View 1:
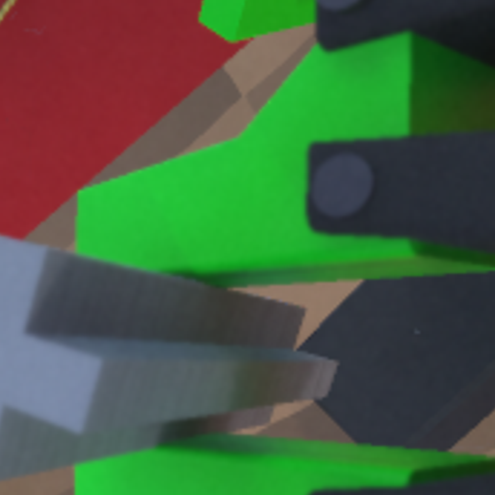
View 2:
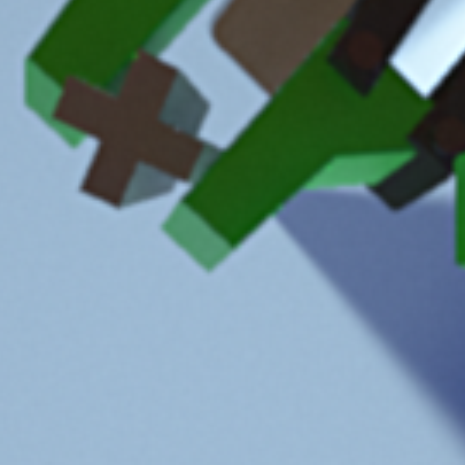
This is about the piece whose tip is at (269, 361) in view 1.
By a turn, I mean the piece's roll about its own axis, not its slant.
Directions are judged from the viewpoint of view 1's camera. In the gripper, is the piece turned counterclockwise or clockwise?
clockwise
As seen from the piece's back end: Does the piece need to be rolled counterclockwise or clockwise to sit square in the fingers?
counterclockwise
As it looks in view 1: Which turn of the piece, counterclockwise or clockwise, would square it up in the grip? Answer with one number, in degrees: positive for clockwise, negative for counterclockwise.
-17
